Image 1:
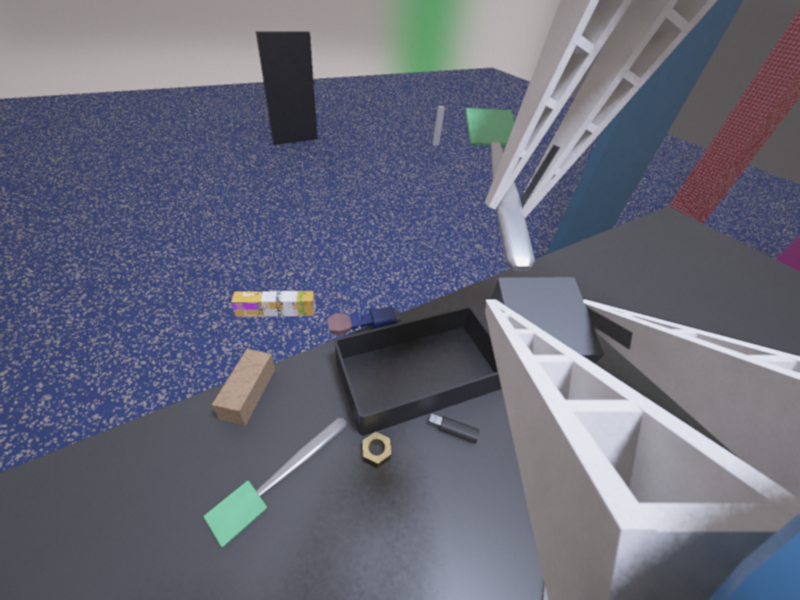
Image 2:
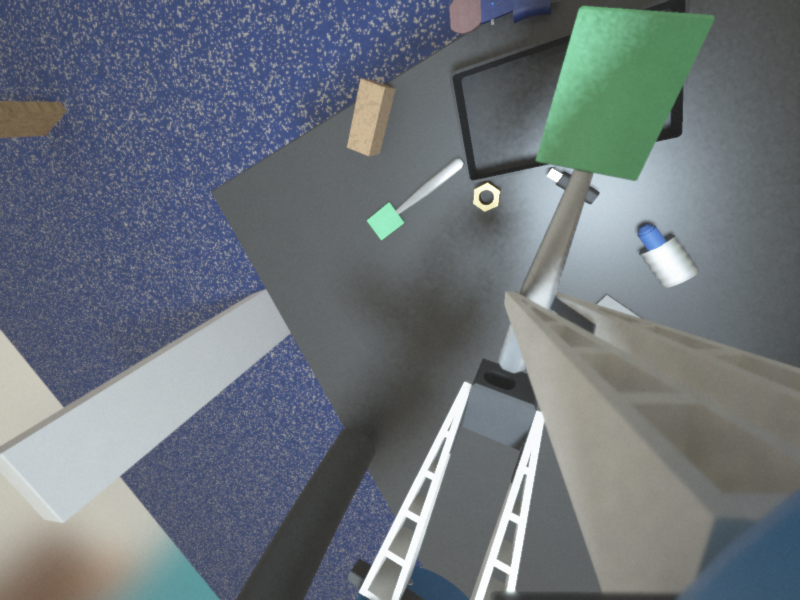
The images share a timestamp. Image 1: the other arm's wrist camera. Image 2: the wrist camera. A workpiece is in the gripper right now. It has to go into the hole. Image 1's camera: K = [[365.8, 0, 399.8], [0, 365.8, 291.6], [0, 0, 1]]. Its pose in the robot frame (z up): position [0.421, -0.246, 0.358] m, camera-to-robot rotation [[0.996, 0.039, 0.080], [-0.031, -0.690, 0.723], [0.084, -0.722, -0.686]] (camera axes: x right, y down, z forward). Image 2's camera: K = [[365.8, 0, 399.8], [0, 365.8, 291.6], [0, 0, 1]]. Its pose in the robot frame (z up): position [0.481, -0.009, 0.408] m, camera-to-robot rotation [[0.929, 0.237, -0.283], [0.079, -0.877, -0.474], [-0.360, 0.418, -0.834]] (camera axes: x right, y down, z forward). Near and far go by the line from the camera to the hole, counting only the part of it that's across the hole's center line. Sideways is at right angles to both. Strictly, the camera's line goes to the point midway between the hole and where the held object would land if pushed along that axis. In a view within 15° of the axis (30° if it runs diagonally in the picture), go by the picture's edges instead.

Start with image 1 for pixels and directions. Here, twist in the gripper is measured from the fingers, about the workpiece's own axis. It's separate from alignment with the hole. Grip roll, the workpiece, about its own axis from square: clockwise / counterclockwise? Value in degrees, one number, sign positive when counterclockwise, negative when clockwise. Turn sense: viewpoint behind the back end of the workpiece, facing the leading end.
-24.9
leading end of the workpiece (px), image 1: (521, 268)
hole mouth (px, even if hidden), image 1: (519, 288)
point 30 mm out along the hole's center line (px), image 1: (506, 238)
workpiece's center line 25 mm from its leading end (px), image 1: (513, 229)
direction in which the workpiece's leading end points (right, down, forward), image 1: [-0.03, 0.81, -0.59]
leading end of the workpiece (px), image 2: (509, 368)
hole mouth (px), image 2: (499, 379)
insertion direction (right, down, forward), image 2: [-0.02, 0.80, 0.60]
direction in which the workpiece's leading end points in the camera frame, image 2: [-0.05, 0.77, 0.63]
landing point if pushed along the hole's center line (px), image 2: (504, 382)
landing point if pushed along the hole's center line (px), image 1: (526, 287)
